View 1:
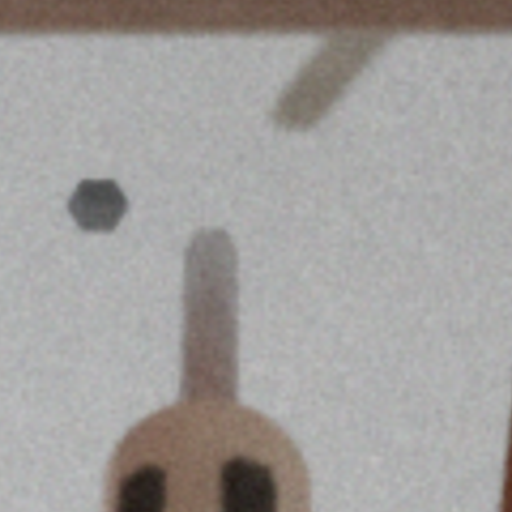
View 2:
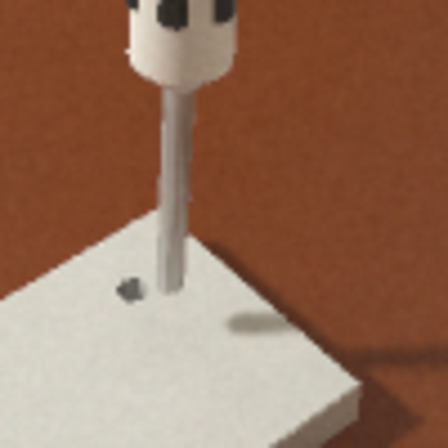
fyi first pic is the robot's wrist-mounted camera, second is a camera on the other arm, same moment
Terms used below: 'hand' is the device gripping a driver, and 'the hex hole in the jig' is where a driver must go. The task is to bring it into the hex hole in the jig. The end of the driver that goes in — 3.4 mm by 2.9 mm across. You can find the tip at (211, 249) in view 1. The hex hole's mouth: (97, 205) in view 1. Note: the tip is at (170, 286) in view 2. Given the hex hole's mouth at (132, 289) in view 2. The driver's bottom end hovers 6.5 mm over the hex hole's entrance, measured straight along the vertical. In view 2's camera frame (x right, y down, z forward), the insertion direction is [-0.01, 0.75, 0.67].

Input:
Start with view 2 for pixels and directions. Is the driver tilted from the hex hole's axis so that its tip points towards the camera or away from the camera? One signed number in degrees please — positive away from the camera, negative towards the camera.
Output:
-5.4
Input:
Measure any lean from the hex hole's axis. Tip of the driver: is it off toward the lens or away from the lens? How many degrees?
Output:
Toward the lens, 5.4°
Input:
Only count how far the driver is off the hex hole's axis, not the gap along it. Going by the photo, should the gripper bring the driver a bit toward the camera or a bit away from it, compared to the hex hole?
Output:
A bit away from the camera, 5.4 mm.
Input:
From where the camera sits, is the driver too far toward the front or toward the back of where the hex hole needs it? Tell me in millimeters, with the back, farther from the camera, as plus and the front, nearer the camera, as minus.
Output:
-5.4 mm
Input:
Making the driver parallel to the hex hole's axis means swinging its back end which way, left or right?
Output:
left
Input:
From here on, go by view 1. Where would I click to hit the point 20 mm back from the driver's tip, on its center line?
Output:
(208, 387)
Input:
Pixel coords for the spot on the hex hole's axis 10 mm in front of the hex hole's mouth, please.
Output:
(98, 281)
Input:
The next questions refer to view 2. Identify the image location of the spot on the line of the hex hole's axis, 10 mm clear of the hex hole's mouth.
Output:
(130, 233)
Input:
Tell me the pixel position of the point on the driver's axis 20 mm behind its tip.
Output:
(176, 153)
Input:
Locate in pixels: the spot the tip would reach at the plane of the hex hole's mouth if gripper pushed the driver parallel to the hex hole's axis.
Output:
(170, 322)
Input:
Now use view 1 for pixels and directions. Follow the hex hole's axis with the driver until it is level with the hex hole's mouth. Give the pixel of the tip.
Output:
(207, 201)
